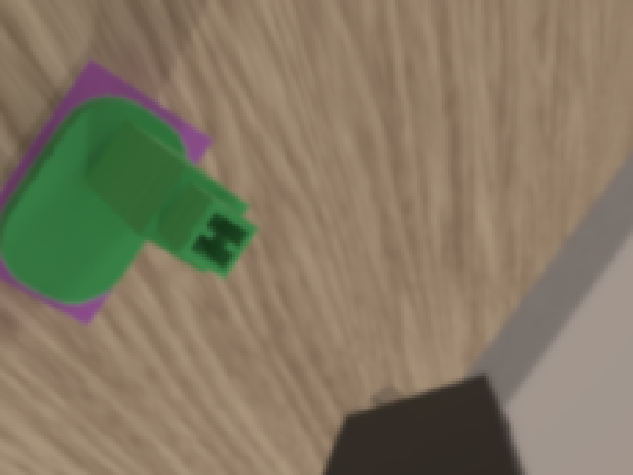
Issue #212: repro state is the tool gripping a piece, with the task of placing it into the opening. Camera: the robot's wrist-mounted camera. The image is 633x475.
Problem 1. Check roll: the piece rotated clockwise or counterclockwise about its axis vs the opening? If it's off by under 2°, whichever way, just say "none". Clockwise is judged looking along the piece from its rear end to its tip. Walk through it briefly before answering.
Across its tip, its midline runs from (357, 425) to (388, 405)
Matched to the opening, that would run from (362, 431) to (382, 399)
So it's rolled about 27° clockwise
Answer: Clockwise
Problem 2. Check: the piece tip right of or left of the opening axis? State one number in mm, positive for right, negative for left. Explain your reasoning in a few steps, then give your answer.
Tip at (372, 415), opening at (219, 240)
Gap along the axis ≈ 66.2 mm
Pushed straight in, it lands at (172, 232)
Its miss has a component of 47.4 px left
Scale that way ≈ 6.05 px/mm
Offset = 47.4 / 6.05 = 7.8 mm
Answer: -7.8
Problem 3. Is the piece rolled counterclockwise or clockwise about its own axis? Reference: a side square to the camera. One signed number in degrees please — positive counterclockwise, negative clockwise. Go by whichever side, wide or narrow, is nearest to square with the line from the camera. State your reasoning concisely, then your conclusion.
Across its tip, its midline runs from (357, 425) to (388, 405)
Square to the camera, that would run from (359, 429) to (385, 401)
So it's rolled about 14° clockwise
Answer: -14
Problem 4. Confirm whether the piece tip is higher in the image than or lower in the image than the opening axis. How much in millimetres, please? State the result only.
2.8 mm higher
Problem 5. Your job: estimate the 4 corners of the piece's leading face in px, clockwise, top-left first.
(348, 411), (380, 390), (396, 419), (365, 440)
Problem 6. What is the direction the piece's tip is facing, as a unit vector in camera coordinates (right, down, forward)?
[-0.34, -0.15, 0.93]
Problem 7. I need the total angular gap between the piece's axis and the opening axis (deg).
11
